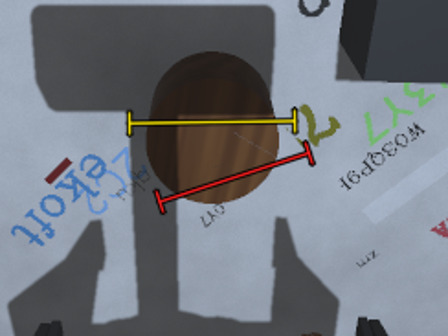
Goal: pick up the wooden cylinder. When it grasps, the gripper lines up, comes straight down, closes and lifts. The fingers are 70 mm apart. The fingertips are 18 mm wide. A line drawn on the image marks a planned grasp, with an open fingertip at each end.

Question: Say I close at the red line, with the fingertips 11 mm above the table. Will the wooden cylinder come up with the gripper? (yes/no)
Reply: no
